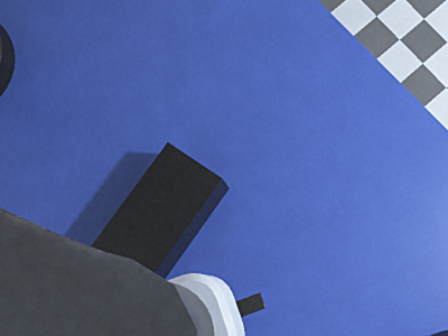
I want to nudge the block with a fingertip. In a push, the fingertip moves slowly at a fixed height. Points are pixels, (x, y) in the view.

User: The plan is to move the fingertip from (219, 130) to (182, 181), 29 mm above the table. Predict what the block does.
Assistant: It slides along with almost no turn.
